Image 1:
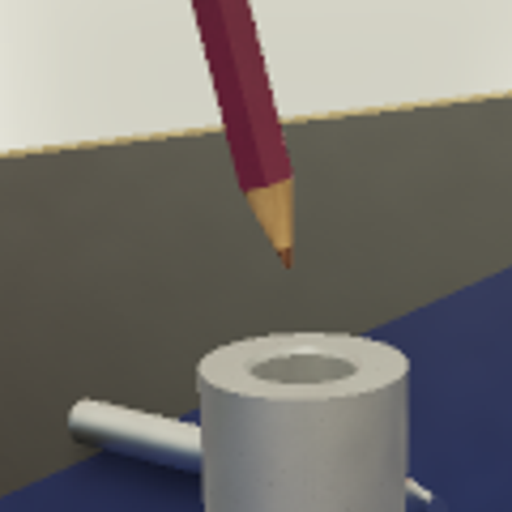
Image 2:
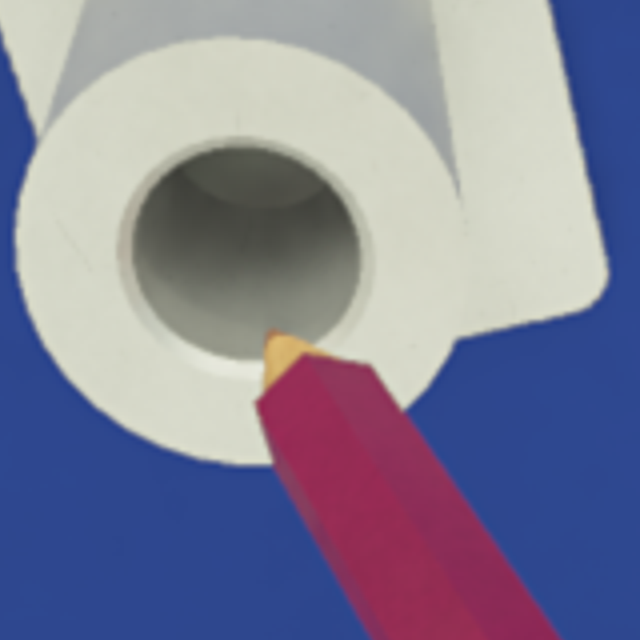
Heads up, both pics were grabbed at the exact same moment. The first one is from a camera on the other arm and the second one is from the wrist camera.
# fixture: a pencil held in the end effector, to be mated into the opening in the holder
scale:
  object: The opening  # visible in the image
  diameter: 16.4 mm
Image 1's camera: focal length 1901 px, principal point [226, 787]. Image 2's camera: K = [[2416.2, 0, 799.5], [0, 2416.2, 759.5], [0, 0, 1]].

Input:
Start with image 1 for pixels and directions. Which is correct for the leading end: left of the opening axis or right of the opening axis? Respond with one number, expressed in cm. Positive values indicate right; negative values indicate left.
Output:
-0.20

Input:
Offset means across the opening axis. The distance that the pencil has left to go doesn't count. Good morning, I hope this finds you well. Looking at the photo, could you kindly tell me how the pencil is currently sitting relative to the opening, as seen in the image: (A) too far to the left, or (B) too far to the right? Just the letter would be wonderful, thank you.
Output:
A

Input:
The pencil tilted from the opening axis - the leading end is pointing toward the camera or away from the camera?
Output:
Toward

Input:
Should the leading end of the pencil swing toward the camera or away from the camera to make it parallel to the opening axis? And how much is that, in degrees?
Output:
Away, 6°

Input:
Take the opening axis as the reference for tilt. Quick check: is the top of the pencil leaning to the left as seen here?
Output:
Yes.

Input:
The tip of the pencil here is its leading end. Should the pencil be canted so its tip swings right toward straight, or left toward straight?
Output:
Left
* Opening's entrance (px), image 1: [303, 364]
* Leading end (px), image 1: [289, 267]
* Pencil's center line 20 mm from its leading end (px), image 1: [253, 131]
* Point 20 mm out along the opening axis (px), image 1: [302, 232]
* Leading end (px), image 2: [272, 335]
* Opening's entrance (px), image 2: [247, 261]
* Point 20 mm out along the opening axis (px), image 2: [239, 365]
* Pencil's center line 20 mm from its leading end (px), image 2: [353, 465]
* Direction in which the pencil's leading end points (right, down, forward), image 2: [-0.41, -0.53, 0.74]
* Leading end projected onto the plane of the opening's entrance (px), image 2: [275, 260]
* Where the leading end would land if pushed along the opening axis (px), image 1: [290, 364]
